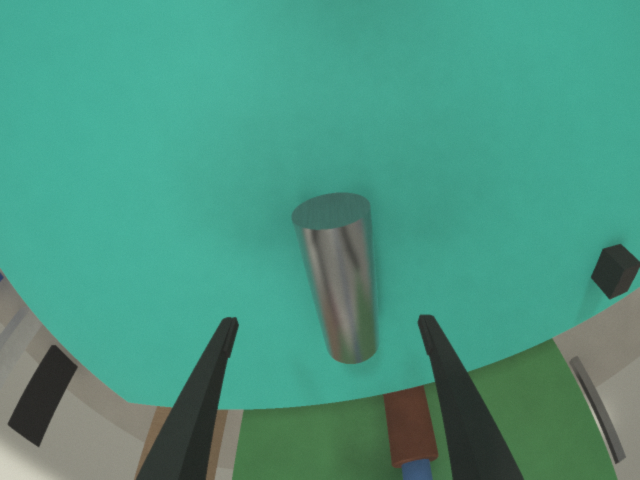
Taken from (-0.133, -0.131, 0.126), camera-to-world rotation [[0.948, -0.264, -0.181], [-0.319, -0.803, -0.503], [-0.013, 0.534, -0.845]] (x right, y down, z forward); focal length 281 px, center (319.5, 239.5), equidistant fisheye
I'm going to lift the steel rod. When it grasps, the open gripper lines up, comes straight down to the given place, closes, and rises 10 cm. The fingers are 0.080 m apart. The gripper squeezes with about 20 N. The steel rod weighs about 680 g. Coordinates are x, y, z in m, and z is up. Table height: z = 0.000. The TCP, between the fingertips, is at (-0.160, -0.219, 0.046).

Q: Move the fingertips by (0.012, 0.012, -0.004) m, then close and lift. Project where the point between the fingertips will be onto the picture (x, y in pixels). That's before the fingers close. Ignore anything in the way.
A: (347, 289)

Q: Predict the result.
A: The fingers miss it, and close on air.

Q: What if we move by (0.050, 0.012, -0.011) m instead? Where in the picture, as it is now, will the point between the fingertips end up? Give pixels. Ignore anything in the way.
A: (432, 255)

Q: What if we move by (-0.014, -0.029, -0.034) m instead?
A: (320, 314)

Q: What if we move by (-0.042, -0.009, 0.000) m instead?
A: (252, 348)

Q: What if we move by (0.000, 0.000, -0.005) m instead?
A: (328, 314)

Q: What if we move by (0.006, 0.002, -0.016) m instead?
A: (338, 290)
